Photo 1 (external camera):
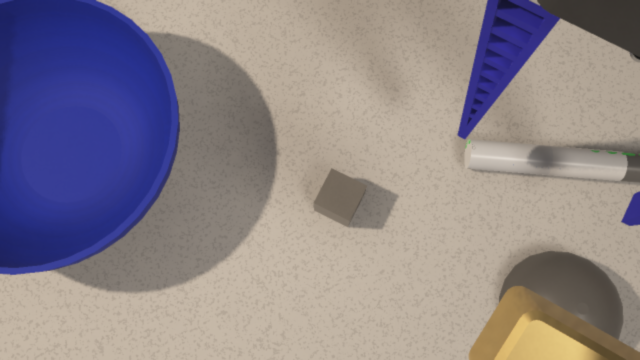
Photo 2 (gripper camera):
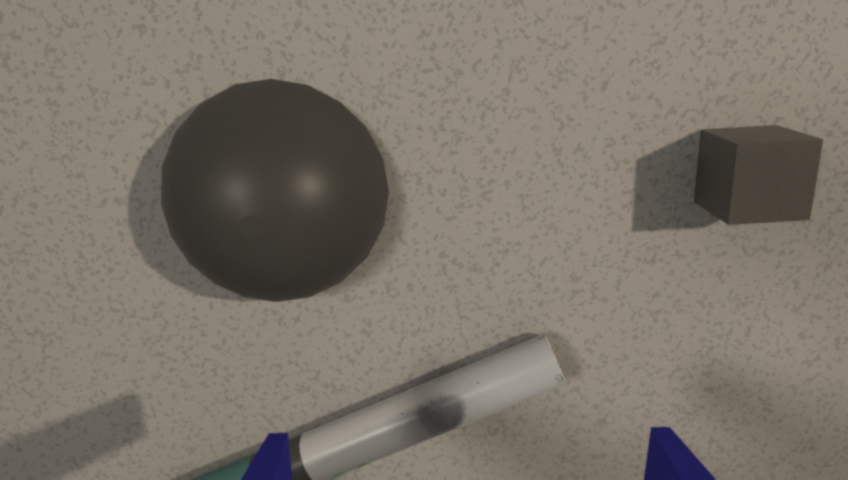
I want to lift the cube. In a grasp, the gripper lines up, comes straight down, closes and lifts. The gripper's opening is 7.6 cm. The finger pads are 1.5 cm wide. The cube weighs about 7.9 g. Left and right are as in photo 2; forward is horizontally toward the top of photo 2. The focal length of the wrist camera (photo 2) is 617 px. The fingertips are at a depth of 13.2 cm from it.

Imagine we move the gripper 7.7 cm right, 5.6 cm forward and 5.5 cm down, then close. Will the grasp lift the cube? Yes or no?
Yes
